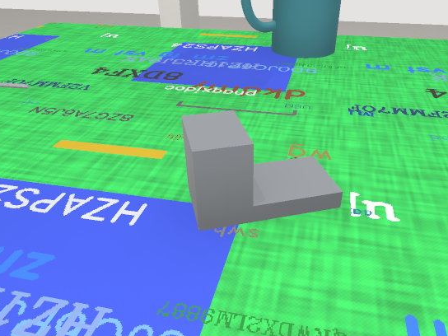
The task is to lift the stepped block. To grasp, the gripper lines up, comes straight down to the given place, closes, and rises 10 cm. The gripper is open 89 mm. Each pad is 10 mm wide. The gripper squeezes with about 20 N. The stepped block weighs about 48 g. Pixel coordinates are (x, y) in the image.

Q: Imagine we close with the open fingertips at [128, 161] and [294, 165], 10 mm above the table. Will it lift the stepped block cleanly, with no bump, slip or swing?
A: No
